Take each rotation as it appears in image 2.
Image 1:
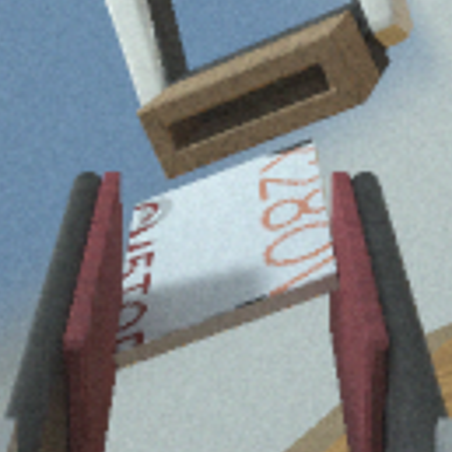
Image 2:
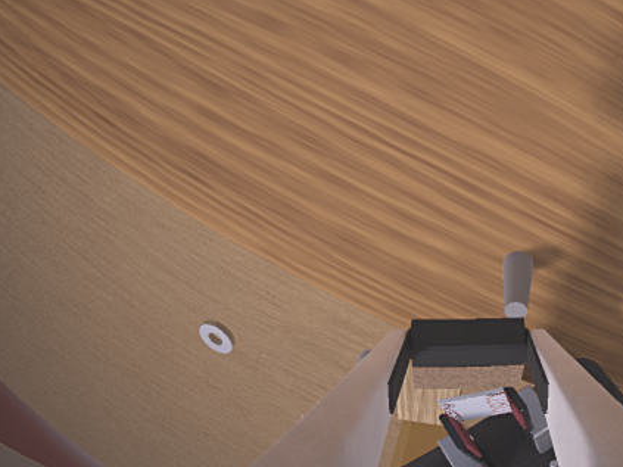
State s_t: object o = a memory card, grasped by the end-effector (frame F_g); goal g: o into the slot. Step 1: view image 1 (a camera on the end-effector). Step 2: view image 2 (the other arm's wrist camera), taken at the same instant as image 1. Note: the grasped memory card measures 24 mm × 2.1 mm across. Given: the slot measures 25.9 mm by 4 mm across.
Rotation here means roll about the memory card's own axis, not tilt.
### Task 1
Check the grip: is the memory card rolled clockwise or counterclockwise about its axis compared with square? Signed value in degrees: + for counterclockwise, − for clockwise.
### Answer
-22
